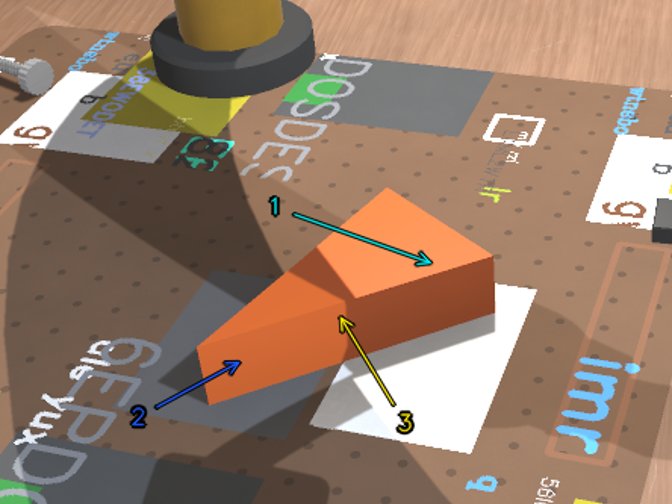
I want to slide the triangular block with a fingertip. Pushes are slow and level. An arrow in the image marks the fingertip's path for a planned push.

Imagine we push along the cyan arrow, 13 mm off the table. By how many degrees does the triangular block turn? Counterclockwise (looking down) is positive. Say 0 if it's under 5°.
-45
